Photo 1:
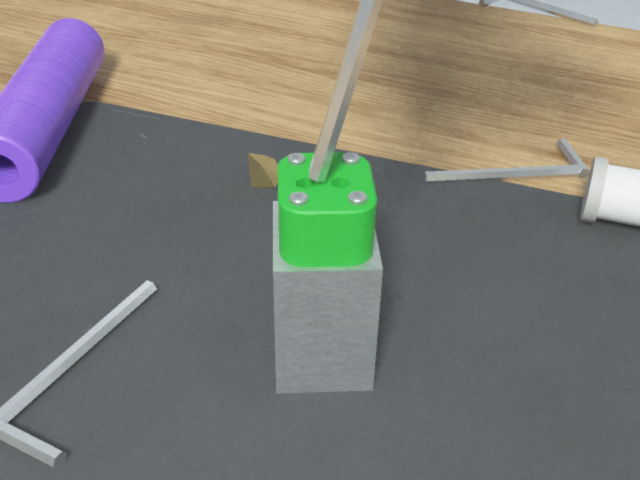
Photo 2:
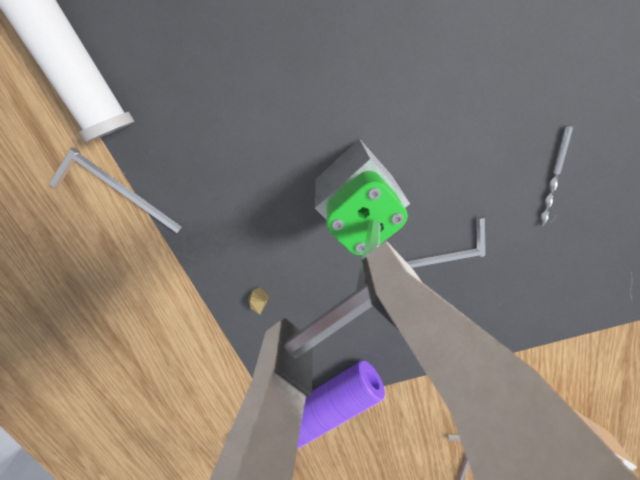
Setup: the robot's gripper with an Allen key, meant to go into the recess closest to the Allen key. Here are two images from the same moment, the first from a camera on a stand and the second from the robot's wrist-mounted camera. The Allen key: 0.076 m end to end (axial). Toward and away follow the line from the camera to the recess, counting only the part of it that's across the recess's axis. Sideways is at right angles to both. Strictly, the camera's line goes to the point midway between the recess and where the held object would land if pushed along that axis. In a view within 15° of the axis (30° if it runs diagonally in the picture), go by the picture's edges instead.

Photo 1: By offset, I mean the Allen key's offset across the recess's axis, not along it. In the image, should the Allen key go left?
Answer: Yes
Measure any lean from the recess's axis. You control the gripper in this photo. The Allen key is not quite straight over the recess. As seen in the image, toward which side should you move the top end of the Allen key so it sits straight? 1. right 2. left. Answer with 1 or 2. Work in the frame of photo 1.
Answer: 2
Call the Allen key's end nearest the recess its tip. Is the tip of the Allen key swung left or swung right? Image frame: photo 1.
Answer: It's swung left.
